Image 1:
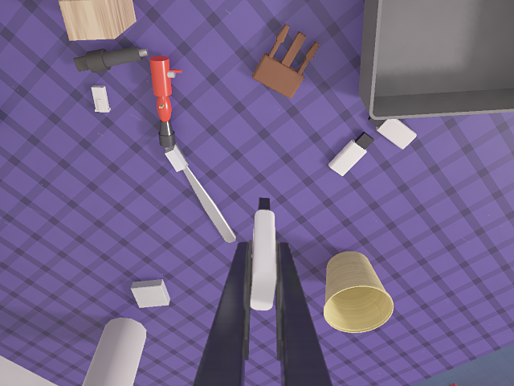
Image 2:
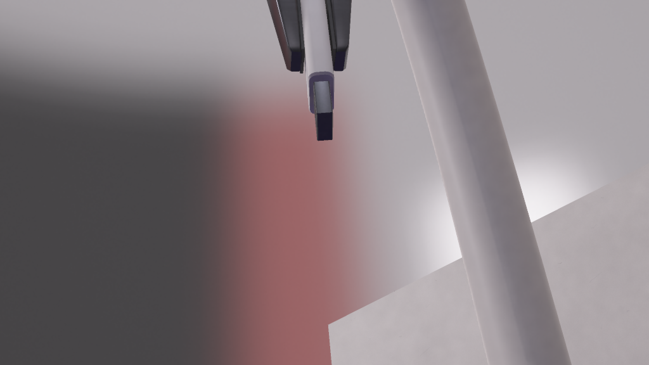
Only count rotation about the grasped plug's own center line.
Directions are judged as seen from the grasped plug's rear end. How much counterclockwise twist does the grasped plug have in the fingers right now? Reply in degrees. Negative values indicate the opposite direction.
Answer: -5
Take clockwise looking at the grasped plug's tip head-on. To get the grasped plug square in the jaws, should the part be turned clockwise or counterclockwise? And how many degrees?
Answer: 5° clockwise
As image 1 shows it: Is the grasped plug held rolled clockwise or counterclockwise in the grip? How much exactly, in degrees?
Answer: 5° clockwise
